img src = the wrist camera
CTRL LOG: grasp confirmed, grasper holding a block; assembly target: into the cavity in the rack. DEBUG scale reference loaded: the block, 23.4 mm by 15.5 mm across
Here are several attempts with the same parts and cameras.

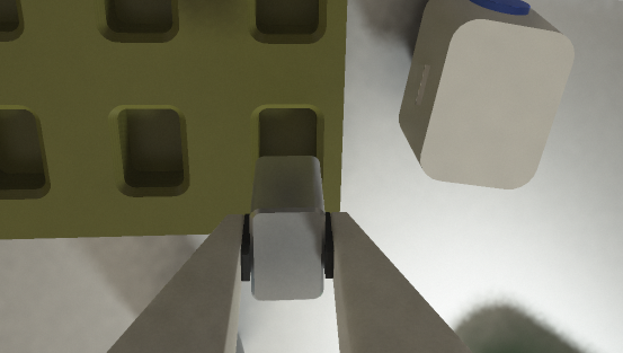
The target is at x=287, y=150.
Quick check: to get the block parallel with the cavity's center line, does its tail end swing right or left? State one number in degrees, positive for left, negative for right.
0
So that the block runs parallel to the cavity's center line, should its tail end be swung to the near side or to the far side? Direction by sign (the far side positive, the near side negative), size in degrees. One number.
0
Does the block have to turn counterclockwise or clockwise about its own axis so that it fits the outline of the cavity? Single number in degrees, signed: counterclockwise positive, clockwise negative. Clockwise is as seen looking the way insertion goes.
0
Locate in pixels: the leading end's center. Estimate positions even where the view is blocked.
x=287, y=197
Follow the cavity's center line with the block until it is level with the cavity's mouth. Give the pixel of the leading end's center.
x=287, y=150

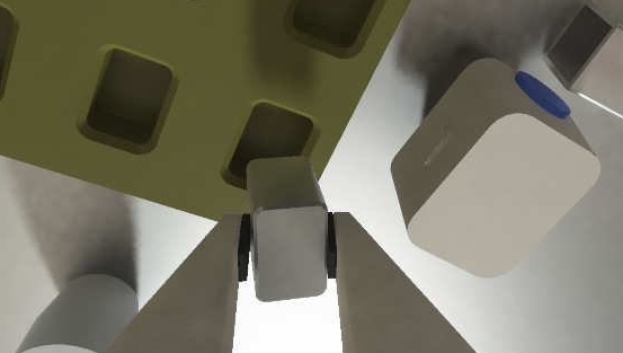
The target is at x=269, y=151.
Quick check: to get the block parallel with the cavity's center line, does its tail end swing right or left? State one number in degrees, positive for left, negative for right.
8
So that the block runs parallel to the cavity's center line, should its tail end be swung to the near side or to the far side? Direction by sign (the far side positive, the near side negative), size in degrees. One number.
10
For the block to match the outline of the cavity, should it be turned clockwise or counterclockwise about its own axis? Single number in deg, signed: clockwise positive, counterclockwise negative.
22
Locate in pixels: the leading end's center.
x=279, y=199
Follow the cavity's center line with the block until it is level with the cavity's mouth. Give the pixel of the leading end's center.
x=282, y=165

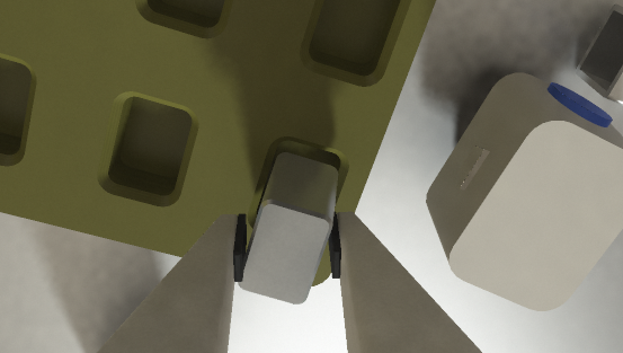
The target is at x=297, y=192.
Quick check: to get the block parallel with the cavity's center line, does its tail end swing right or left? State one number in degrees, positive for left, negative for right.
-4
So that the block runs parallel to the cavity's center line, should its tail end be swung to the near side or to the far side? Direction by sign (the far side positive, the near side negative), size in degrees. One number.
1
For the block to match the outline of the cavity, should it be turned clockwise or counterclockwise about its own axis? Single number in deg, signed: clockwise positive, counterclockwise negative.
1
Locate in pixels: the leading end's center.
x=296, y=198
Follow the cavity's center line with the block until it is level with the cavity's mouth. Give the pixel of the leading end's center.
x=297, y=192

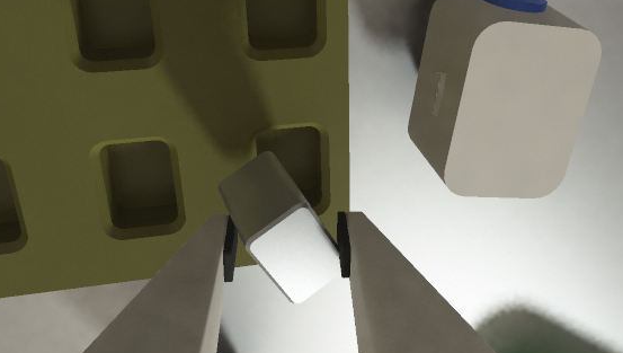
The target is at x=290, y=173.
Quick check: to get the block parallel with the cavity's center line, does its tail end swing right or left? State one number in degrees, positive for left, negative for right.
13
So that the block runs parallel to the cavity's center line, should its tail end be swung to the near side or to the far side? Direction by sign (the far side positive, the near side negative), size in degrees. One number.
-4
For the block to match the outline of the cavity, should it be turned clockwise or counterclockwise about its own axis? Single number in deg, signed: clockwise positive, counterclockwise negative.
27
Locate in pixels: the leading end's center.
x=265, y=197
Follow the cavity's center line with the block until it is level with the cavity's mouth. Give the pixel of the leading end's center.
x=262, y=176

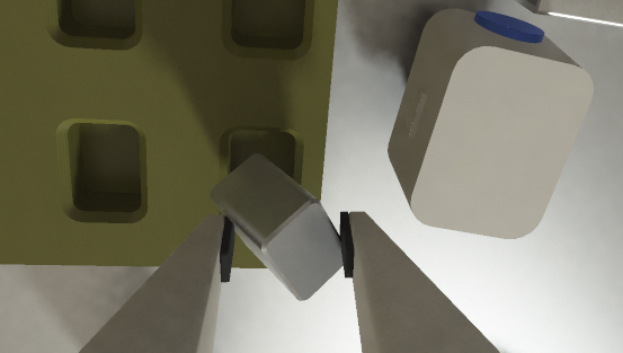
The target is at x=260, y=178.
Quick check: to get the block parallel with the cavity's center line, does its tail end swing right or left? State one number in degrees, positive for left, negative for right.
32
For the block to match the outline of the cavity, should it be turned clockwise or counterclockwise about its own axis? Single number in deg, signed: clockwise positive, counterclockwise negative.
31
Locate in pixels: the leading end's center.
x=253, y=200
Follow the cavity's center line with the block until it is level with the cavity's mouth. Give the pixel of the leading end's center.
x=254, y=185

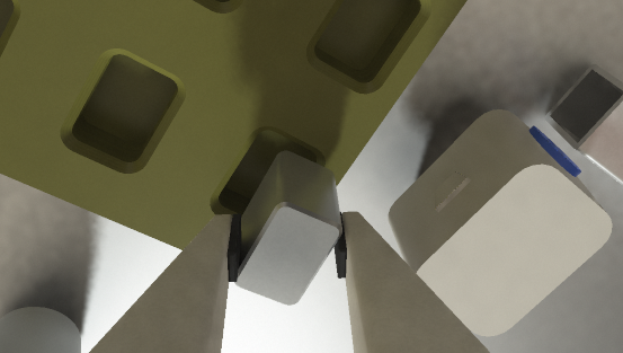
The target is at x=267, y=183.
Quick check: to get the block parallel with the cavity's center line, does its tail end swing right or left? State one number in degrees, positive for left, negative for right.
-2
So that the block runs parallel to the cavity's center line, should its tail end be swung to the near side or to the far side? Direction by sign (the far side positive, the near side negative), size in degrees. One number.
1
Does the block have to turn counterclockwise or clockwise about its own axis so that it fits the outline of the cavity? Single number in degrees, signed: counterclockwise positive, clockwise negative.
-3
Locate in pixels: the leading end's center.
x=287, y=197
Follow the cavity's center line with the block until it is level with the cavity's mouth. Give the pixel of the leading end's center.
x=287, y=190

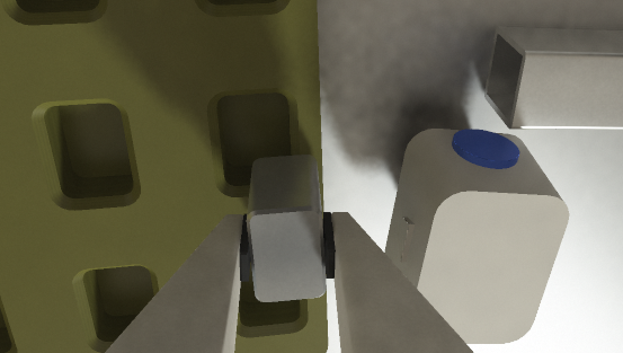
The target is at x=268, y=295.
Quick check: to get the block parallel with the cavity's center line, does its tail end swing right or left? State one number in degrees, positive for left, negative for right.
-2
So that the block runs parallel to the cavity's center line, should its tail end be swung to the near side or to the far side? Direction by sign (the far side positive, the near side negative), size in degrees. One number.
2
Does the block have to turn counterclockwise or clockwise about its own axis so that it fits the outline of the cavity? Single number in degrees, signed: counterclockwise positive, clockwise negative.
-1
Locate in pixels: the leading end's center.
x=287, y=197
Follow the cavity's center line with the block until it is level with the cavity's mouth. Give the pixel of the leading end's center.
x=287, y=195

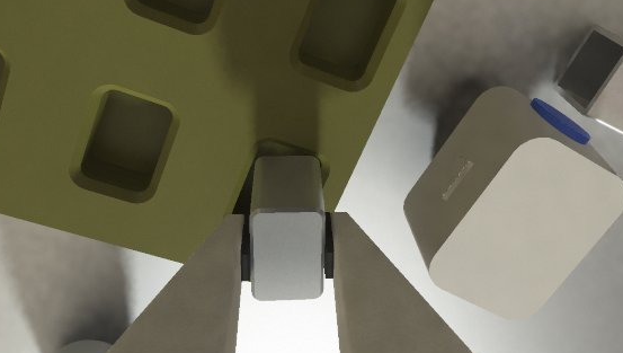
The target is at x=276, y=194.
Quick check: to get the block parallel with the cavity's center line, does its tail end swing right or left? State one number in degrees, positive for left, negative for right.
0
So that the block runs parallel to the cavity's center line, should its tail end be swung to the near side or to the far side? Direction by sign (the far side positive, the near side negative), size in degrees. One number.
0
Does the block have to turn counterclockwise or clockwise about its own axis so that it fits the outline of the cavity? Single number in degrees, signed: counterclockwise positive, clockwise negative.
-21
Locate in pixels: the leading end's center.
x=287, y=197
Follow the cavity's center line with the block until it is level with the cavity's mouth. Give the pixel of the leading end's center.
x=287, y=192
